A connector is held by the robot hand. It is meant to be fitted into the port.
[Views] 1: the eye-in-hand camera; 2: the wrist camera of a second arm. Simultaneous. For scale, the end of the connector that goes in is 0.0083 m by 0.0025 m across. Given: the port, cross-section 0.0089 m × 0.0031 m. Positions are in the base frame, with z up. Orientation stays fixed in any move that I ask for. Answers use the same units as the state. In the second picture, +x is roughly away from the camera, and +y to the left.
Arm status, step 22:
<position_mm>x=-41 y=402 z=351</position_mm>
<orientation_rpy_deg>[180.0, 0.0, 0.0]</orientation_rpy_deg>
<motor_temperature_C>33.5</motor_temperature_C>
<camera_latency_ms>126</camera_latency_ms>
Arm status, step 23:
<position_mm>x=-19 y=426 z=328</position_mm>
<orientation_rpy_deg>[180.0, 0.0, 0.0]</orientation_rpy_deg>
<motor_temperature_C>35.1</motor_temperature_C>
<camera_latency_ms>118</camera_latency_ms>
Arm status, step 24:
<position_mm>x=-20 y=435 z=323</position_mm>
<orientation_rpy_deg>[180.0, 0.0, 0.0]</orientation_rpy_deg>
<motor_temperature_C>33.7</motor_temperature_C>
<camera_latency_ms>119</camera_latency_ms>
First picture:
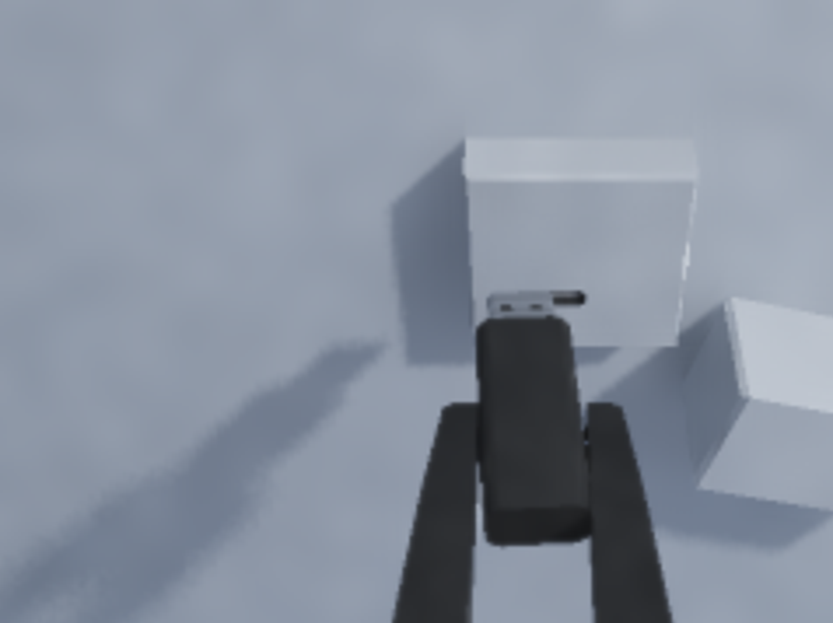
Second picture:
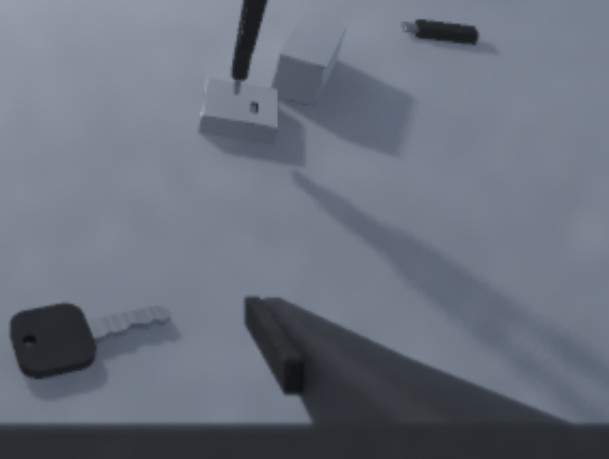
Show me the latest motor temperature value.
33.7 C
